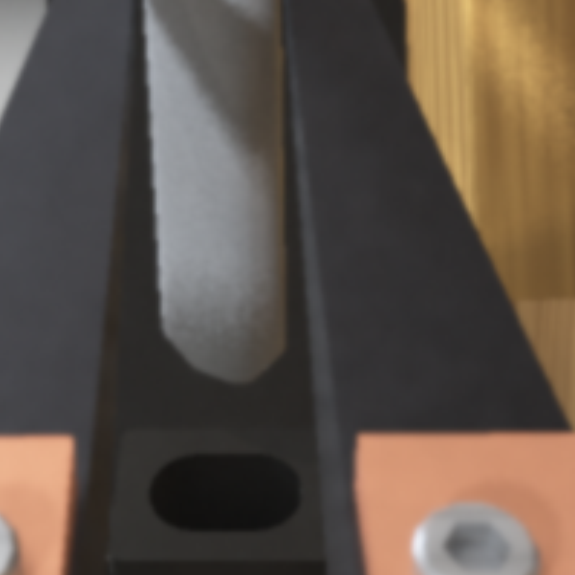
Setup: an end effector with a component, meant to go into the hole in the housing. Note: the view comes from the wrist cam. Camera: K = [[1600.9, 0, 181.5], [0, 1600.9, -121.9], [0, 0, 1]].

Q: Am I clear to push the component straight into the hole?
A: No. Turn the component 28 degrees anticlockwise, as seen from its tail end. Shift the component 6.8 mm toward the viewer. Then guide it straight in.
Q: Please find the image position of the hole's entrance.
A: (225, 491)
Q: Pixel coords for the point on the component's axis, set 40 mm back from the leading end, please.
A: (213, 45)
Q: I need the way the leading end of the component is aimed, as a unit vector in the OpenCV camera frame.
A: [0.04, 0.90, 0.43]
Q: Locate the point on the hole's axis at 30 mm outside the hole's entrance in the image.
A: (209, 269)
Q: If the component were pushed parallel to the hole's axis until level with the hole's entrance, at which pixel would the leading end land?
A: (230, 443)
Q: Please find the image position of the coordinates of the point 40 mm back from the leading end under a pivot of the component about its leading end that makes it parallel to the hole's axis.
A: (202, 45)
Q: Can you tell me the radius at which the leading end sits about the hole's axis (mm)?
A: 6.9 mm
